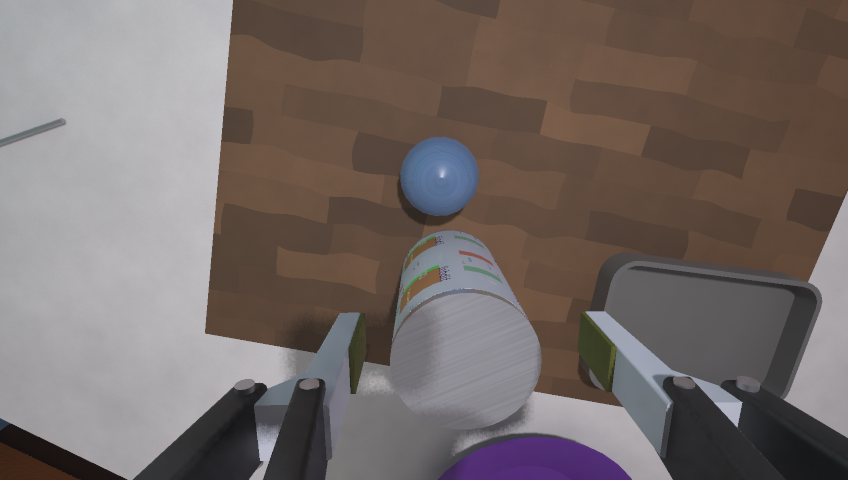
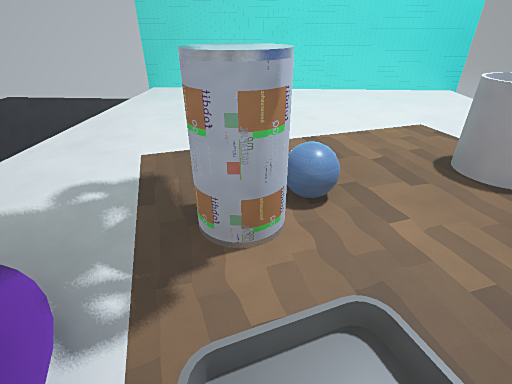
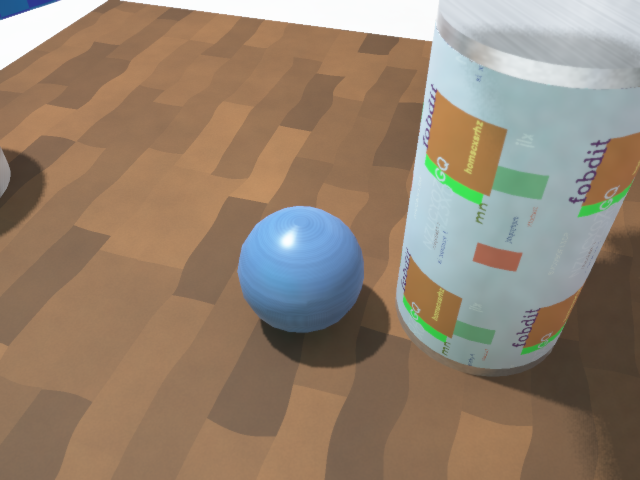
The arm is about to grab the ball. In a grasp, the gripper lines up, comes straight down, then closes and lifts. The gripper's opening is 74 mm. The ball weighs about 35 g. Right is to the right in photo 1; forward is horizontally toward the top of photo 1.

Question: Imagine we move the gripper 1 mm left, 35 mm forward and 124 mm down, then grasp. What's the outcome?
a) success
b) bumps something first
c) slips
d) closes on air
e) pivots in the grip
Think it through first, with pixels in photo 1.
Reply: Open fingertips: (387, 186) and (510, 186)
Their height above the table: 29 mm
Way in: clear.
The fingers overlap it by 19 mm from their tips.
Width at the pads: 45 mm
Once gripped, the pads press on it about 10° from head-on.
Weight: about 35 g
Center of mass: (439, 176), 5 mm horizontally from the middle of where it's gripped
The pads can hold that.
Answer: a

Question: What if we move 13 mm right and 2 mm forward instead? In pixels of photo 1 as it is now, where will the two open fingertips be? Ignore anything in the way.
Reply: (403, 326) and (617, 325)

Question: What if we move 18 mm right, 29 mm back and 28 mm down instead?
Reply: (417, 365) and (590, 364)

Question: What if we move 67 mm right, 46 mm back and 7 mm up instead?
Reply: (555, 459) and (761, 457)

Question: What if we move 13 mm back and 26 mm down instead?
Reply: (374, 334) and (553, 333)
